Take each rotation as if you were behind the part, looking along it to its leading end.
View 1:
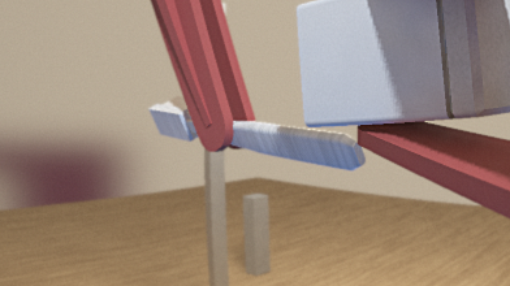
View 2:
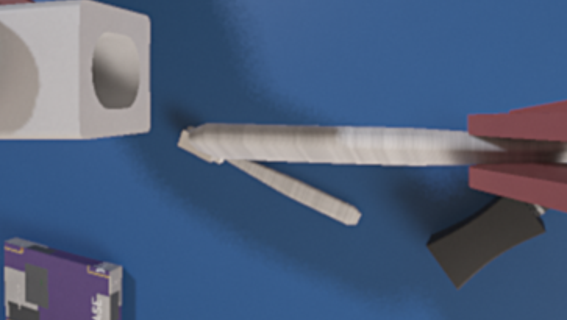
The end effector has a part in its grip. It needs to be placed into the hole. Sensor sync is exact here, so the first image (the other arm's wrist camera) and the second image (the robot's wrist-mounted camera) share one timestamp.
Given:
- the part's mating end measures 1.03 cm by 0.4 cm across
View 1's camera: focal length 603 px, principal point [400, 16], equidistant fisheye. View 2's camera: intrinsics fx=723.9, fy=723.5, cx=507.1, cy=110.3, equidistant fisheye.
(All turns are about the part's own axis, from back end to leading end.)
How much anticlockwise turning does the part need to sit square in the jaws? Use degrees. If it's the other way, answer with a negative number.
25
